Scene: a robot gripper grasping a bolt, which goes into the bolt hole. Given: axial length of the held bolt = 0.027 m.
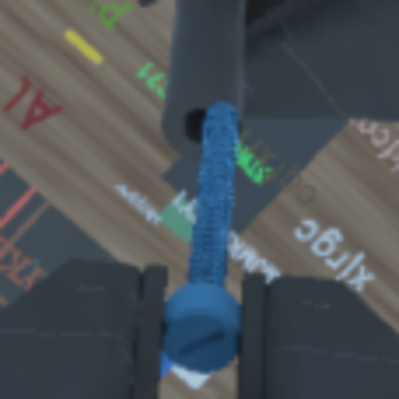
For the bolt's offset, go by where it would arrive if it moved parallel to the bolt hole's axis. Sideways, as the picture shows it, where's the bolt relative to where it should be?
Too far right
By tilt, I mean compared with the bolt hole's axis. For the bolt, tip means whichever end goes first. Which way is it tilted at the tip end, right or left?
right
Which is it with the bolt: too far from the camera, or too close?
Too close to the camera, 1.3 mm.
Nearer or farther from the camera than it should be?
nearer
